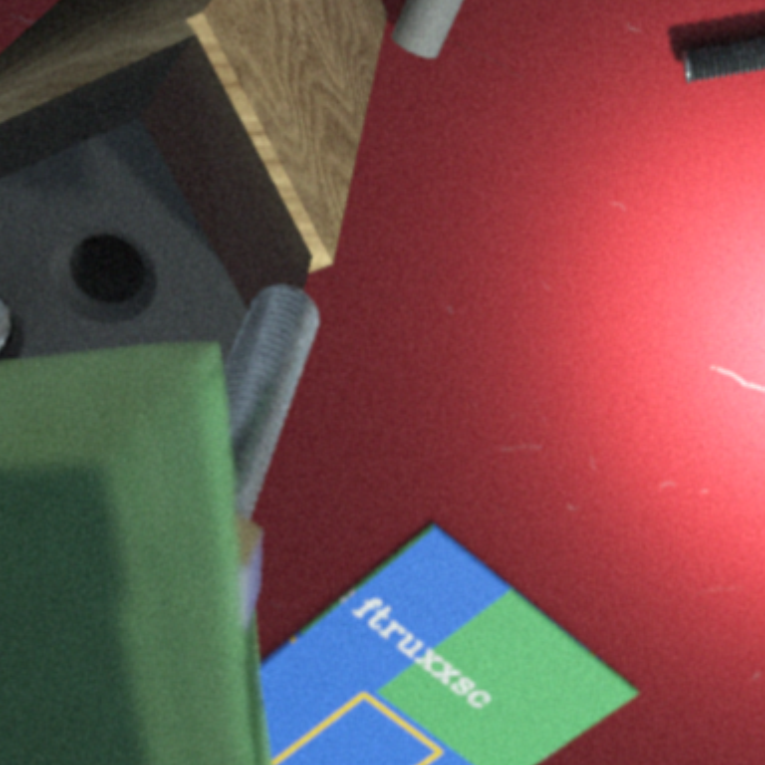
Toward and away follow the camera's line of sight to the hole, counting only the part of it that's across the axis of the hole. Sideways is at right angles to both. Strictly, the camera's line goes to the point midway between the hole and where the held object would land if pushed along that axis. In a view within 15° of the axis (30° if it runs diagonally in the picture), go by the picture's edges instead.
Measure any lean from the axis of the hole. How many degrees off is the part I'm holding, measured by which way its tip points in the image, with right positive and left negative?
2.8°
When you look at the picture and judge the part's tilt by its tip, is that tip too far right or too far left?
The tip is too far right.
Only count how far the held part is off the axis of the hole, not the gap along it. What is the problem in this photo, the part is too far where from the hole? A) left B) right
B
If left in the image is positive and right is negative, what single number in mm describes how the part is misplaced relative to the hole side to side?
-15.9 mm
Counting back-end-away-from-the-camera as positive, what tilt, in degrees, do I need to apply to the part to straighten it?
-5.4 degrees
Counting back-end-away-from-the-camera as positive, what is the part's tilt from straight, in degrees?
5.4 degrees
